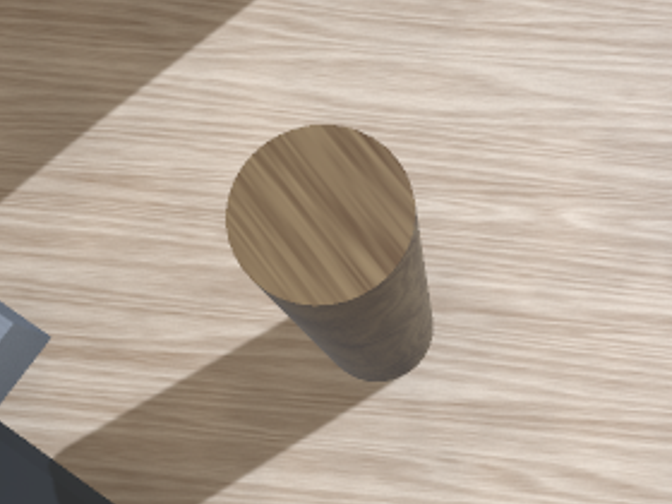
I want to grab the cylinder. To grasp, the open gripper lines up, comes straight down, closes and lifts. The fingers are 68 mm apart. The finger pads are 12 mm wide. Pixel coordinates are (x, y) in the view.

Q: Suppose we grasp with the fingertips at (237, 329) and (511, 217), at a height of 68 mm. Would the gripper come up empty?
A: No.
